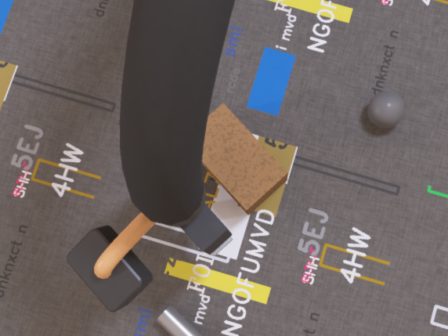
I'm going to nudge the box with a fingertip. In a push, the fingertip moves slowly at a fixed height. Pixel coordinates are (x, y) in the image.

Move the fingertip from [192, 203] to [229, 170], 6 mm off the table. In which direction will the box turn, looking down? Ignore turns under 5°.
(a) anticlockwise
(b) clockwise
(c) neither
c
